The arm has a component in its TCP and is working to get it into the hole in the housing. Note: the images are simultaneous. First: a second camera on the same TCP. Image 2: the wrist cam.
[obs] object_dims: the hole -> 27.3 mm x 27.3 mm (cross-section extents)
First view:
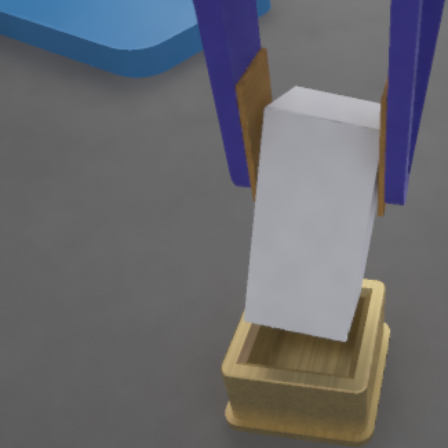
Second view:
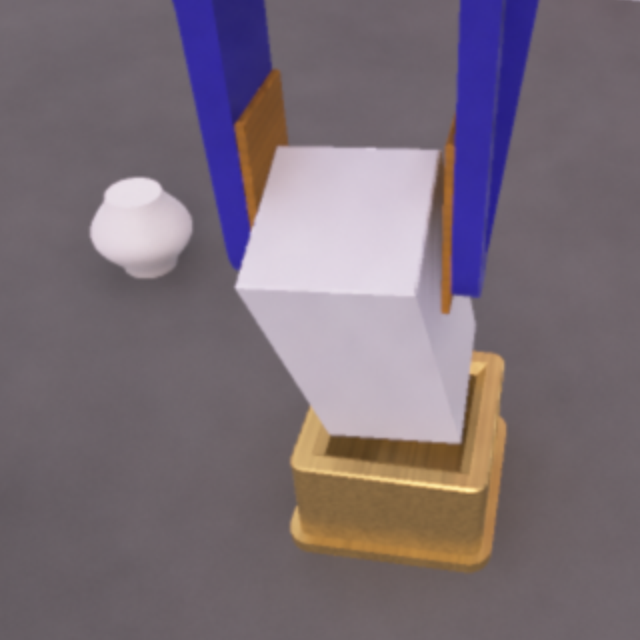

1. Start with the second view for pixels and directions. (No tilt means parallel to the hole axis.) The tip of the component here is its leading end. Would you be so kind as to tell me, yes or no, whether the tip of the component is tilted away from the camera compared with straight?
Yes

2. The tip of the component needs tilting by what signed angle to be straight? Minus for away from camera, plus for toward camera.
+18°

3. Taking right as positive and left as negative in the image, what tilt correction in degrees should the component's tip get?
-9°

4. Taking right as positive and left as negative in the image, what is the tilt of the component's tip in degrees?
9°
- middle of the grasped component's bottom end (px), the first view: (306, 305)
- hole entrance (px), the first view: (308, 323)
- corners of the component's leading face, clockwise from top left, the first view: (272, 273), (360, 291), (345, 343), (243, 322)
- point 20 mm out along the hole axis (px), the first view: (304, 275)
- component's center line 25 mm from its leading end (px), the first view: (318, 222)
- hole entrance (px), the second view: (404, 406)
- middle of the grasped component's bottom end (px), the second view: (404, 379)
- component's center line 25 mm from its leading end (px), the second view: (380, 317)
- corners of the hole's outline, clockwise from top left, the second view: (354, 353), (477, 368), (460, 465), (323, 448)
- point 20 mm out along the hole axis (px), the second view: (403, 335)
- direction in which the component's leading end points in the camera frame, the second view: [0.09, 0.49, 0.86]
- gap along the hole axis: 8 mm
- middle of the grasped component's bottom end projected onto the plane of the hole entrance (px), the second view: (404, 405)
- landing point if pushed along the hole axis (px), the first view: (308, 324)

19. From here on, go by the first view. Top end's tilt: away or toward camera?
away

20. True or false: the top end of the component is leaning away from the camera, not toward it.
True
